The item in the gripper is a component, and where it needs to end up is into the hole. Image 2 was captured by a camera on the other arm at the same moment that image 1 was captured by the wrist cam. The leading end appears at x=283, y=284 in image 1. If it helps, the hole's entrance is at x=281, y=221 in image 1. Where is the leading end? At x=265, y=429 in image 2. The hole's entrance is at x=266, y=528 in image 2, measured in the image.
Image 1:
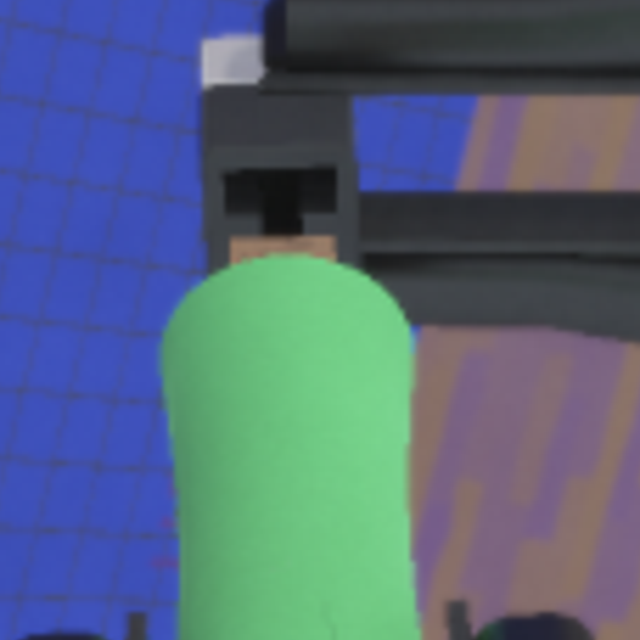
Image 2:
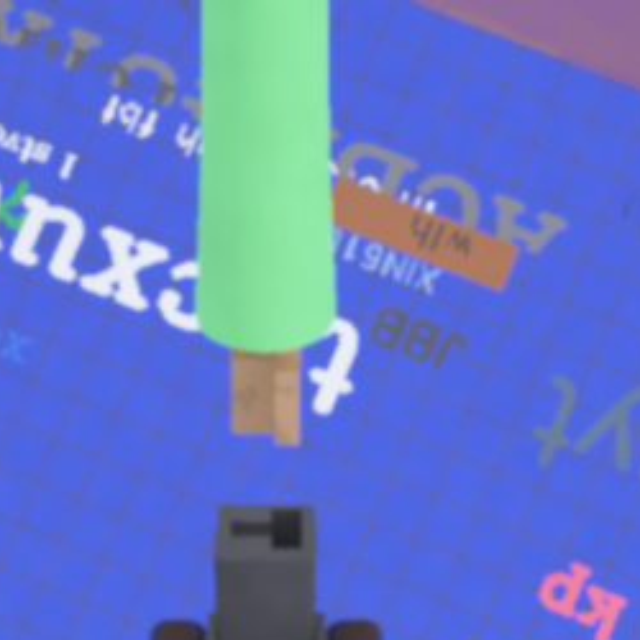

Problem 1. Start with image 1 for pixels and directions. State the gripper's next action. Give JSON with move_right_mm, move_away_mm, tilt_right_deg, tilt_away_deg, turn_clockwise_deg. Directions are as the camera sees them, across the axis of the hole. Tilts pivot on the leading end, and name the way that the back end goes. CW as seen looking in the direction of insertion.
{"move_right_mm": 0.0, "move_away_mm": 0.0, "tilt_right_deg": 0, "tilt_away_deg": 0, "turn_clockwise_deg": 0}

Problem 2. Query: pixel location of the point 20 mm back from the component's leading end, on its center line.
x=288, y=412

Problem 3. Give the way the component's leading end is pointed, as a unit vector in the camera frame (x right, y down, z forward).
[-0.02, -0.41, 0.91]

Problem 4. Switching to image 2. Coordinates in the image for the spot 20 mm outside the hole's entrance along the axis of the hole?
x=265, y=345

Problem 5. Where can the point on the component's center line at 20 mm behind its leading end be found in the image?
x=265, y=230

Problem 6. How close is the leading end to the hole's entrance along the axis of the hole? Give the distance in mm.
11.2 mm

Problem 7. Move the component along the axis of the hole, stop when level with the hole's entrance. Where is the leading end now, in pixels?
x=266, y=528

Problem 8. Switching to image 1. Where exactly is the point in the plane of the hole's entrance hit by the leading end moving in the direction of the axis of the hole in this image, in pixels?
x=281, y=221
